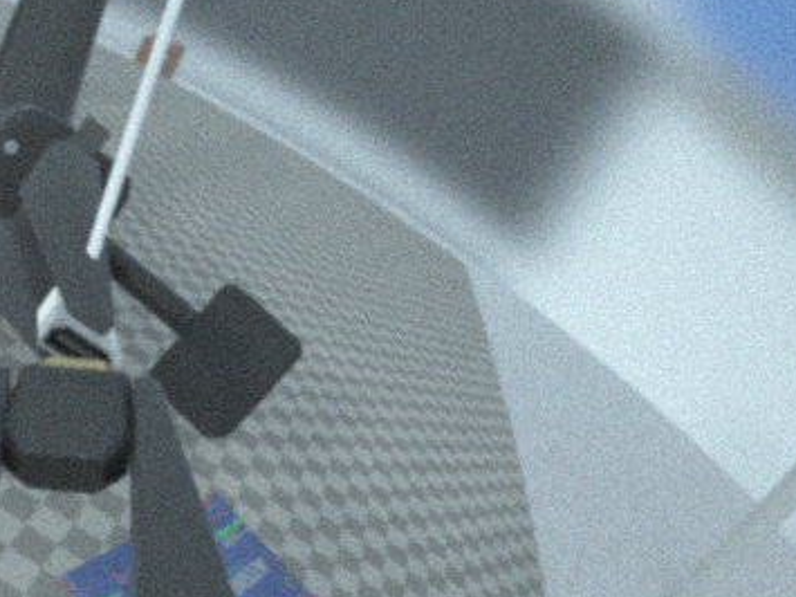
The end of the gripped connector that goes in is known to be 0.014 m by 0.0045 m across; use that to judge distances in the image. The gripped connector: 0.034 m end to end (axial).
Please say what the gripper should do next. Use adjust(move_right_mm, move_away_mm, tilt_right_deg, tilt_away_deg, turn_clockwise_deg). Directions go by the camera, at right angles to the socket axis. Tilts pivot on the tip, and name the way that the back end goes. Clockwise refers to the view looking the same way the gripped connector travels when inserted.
adjust(1.1, 1.1, 7, -6, 32)

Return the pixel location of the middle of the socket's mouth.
(80, 351)

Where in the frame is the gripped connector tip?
(77, 369)

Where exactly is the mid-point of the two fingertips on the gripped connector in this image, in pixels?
(71, 391)

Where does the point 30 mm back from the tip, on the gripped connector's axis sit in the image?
(63, 459)

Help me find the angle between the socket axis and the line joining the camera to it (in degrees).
18.7 deg

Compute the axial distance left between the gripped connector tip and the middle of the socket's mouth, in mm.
13.1 mm

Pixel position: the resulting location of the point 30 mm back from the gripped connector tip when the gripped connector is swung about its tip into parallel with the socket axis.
(86, 438)

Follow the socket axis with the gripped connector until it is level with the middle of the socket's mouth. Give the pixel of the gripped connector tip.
(74, 347)
